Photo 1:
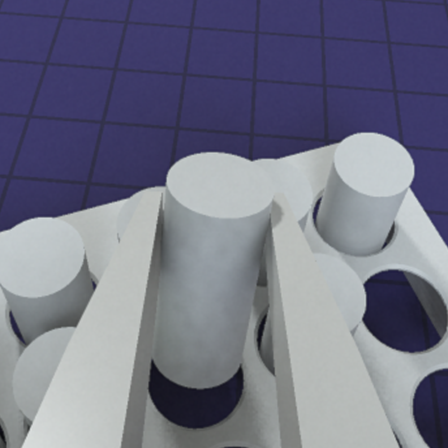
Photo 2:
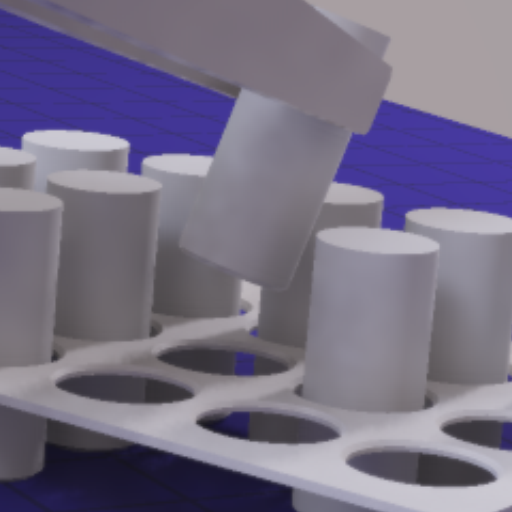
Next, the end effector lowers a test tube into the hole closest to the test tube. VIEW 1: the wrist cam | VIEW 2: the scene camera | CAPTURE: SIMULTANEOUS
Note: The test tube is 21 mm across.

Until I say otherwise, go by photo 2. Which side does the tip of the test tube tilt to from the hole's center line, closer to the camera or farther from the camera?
Closer

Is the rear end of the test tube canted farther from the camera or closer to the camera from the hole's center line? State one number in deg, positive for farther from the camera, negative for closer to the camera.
8

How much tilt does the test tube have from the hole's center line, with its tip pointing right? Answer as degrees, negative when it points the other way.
-17

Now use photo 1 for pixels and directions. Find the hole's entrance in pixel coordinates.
(195, 376)

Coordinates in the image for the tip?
(196, 352)

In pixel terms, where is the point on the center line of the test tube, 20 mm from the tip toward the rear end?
(205, 289)

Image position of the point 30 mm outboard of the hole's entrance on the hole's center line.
(198, 326)

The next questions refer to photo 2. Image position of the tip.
(230, 270)

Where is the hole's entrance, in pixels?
(223, 357)

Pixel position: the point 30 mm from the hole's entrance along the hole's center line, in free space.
(238, 192)

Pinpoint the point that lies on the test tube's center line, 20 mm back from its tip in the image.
(273, 166)

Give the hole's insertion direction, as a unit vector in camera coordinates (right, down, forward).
[-0.07, 0.98, 0.20]

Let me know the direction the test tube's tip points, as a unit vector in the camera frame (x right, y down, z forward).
[-0.38, 0.92, 0.08]

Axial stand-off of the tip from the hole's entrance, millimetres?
15.7 mm

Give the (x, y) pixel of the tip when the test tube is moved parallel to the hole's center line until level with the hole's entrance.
(223, 356)

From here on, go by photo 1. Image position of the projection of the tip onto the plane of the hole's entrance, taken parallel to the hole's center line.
(195, 376)
